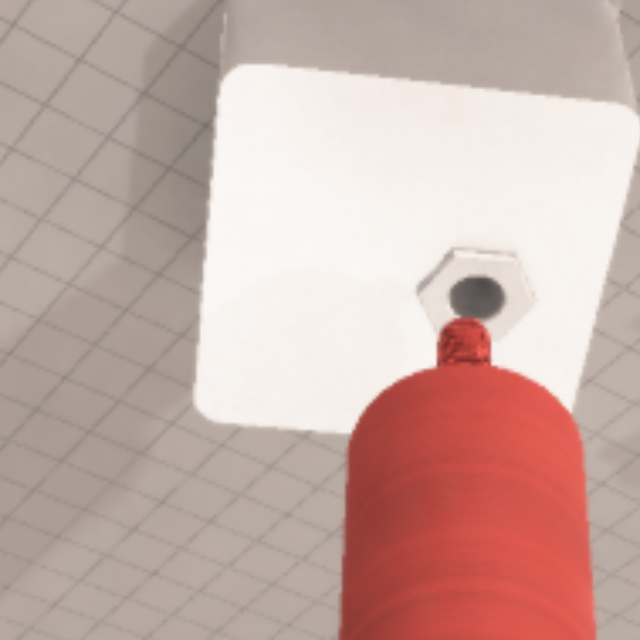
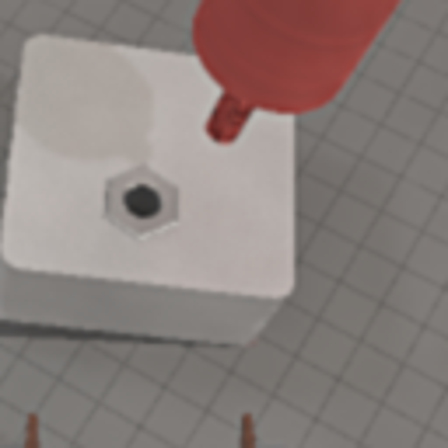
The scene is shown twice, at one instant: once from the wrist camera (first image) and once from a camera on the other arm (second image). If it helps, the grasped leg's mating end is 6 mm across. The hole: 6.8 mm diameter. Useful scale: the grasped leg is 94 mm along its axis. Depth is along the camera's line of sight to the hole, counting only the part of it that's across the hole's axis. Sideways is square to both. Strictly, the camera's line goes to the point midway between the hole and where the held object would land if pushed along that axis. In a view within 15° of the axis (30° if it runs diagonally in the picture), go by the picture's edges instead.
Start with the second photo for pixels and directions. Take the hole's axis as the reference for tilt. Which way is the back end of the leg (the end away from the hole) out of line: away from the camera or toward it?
Away from the camera
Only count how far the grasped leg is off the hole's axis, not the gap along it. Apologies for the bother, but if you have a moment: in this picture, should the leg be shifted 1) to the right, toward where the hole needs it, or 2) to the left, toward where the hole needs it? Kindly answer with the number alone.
2
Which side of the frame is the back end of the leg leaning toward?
Right
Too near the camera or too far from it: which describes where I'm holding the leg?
Too far from it.
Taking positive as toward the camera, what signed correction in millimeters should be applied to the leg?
+6.7 mm
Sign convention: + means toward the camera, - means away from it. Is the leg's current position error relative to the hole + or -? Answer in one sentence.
The error is -.
